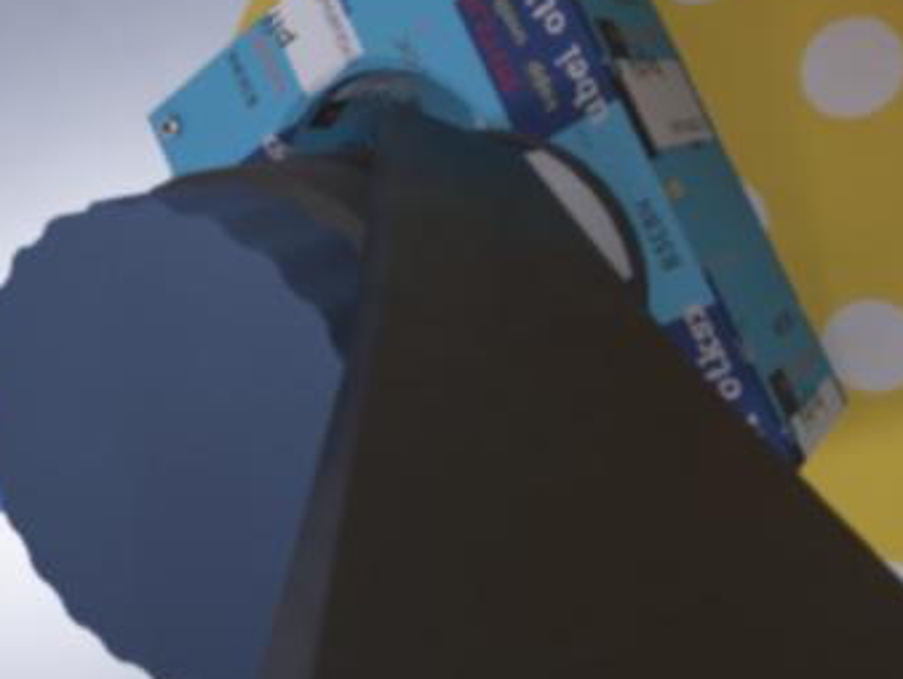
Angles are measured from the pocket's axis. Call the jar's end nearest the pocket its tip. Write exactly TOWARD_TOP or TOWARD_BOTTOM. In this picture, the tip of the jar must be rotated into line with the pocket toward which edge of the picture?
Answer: TOWARD_BOTTOM
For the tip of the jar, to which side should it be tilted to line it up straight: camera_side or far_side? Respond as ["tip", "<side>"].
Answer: ["tip", "camera_side"]
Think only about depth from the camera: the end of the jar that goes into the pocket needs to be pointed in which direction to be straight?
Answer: Toward the camera
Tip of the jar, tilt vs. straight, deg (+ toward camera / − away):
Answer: -5.9°
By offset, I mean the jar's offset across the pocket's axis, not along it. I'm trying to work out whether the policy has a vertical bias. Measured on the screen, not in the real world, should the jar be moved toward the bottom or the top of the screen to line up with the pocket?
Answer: Top
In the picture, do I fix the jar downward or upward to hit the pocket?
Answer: Fix it upward in the picture.
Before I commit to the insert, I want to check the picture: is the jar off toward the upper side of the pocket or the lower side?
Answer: It's off toward the lower side in the picture.
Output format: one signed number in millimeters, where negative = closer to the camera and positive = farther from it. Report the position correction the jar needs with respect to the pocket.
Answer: 21.1
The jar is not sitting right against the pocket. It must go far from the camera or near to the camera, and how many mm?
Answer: Far from the camera, by 21.1 mm.
